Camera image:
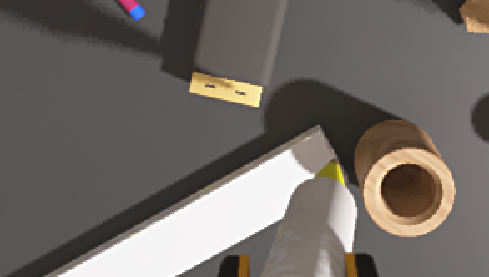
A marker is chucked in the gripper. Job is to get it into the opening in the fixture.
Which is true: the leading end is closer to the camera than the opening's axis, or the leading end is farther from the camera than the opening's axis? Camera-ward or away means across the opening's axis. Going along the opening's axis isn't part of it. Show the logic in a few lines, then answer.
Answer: Leading end at (334, 160), opening at (408, 192)
Gap along the axis ≈ 9.3 mm
Pushed straight in, it lands at (332, 149)
Its miss has a component of 62.4 px closer to the camera
Scale that way ≈ 3.22 px/mm
Offset = 62.4 / 3.22 = 19.4 mm
=> Closer
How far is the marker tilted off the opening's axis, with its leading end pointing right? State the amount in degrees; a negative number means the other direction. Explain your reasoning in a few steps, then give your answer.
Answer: Leading end at (334, 160)
50 mm back along its center line: (314, 240)
If it were straight, that would be at (348, 242)
The difference has a component of 32.9 px left
At about 4.52 px/mm, that's 32.9 / 4.52 = 7.3 mm
Its rear end leans asin(7.3 / 50) = 8° that way, so its leading end points right
=> 8
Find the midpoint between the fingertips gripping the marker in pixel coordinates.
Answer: (297, 262)
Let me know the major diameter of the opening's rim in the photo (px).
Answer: 57 px
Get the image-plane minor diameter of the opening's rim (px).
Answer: 55 px
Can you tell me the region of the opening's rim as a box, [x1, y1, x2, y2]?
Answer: [380, 165, 437, 220]
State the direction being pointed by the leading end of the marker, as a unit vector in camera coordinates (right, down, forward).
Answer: [0.16, -0.08, 0.98]
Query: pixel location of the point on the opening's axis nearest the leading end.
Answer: (413, 205)
